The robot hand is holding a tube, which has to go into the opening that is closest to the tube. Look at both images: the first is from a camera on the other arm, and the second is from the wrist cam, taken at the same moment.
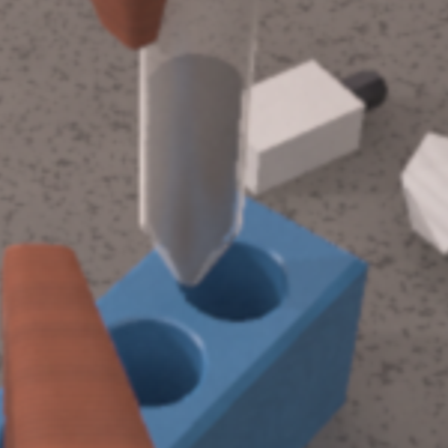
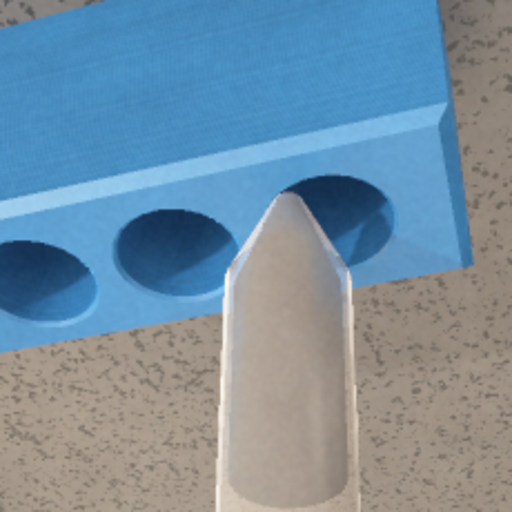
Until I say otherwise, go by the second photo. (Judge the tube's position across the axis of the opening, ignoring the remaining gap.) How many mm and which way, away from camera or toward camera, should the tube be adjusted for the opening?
5.4 mm away from the camera.
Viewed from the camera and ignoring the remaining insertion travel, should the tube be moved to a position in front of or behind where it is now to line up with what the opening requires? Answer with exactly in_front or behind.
behind
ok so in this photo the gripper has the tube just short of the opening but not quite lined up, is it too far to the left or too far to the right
too far to the left
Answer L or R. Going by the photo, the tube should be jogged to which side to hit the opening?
R
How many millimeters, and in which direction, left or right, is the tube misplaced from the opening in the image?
6.6 mm, left
